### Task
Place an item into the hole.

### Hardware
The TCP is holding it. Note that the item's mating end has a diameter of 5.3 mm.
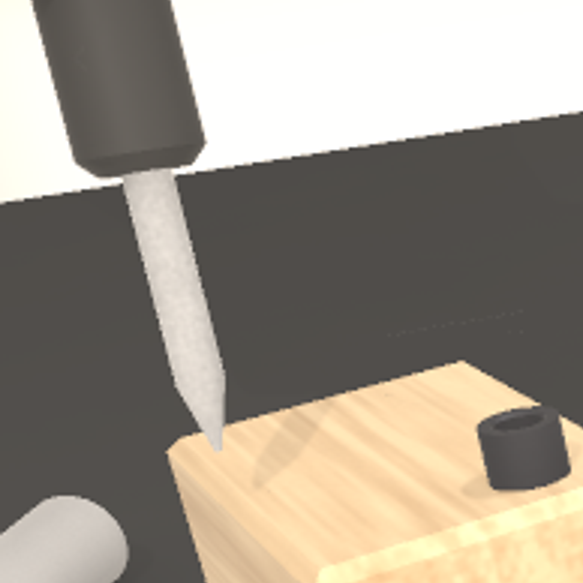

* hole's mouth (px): [517, 420]
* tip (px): [218, 451]
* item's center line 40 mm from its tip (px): [125, 92]
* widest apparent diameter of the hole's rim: 51 px
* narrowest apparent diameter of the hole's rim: 15 px
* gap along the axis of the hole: 1.0 mm
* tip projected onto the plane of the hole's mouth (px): [221, 459]

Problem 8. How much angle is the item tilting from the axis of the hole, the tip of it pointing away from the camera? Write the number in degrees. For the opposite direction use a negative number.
-11

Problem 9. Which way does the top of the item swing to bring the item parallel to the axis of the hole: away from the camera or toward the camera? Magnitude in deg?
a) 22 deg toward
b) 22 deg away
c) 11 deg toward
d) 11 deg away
c

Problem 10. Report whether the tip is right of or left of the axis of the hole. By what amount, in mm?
left, 32.8 mm

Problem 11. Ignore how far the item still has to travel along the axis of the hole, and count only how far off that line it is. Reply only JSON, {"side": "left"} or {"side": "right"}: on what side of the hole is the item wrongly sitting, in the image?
{"side": "left"}
